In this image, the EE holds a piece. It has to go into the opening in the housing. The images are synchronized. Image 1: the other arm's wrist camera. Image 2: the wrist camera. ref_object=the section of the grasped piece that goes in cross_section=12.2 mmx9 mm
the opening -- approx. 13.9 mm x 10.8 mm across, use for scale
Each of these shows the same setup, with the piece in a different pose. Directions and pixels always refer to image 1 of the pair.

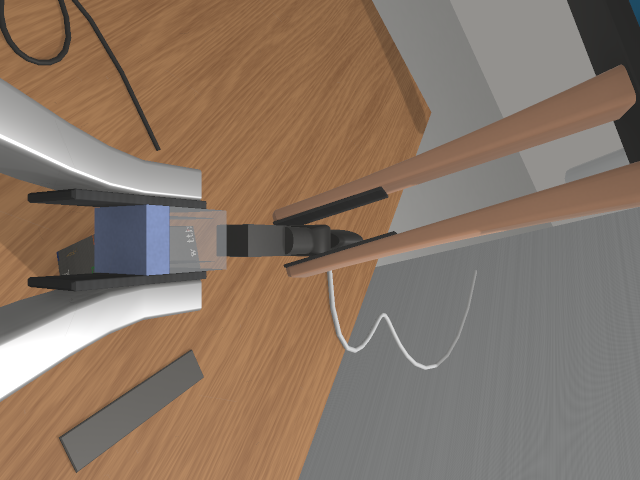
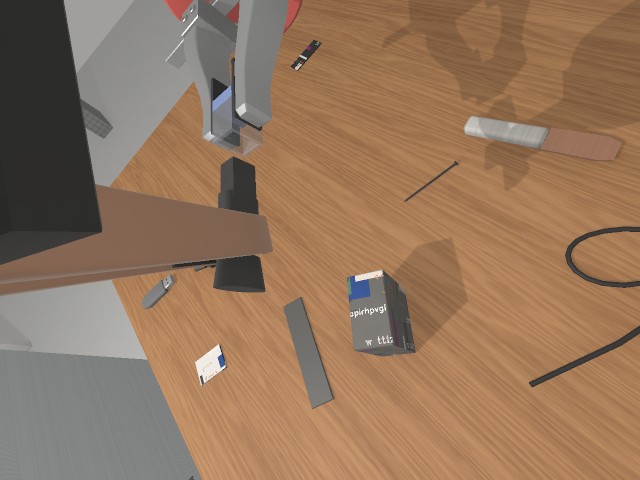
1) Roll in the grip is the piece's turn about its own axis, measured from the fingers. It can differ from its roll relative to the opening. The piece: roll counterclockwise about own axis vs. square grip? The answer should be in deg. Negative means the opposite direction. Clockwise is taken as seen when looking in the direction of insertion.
17

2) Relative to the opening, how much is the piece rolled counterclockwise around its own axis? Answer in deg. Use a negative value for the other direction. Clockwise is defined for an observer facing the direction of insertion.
0

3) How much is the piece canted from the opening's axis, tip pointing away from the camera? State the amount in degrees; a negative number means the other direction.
0

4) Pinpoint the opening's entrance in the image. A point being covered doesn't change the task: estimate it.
[200, 240]

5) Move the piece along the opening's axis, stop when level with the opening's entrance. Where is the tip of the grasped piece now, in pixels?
[201, 240]

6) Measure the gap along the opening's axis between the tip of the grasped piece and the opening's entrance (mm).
11.4 mm

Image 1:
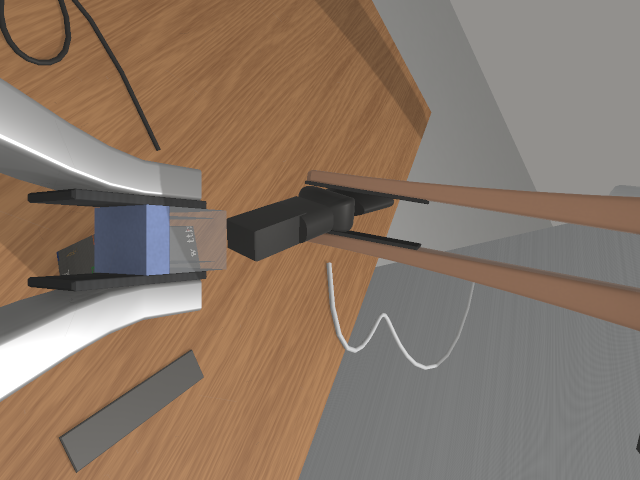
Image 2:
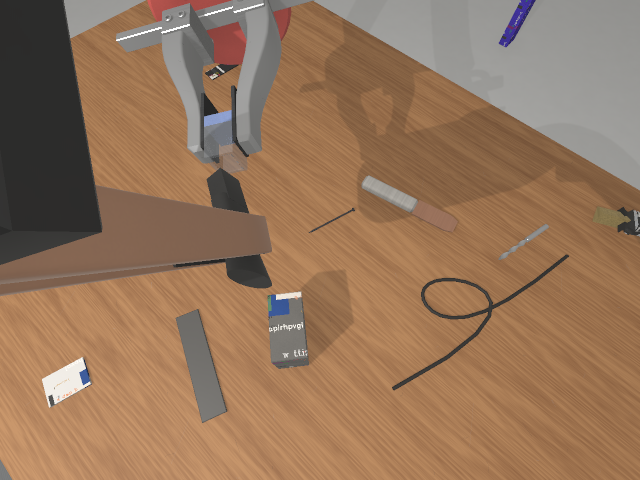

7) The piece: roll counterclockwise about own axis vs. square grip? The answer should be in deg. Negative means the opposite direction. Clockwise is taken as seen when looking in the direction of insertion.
7

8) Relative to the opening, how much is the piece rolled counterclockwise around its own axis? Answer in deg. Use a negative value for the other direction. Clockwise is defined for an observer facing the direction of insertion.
16

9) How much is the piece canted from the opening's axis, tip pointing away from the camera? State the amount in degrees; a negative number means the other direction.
12

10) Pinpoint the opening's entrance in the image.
[200, 240]

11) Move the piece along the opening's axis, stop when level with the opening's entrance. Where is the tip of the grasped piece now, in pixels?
[212, 240]

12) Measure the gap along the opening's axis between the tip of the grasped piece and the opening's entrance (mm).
10.6 mm
